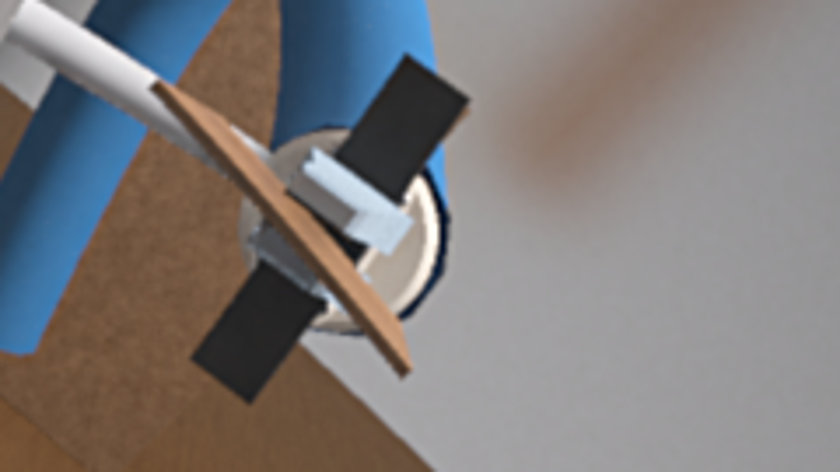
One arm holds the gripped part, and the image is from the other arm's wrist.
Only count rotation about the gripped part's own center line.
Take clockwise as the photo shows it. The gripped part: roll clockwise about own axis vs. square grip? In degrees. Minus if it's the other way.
13
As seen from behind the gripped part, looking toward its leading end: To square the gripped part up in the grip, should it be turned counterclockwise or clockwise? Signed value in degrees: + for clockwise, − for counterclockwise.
13
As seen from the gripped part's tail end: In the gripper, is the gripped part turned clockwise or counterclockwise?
Counterclockwise
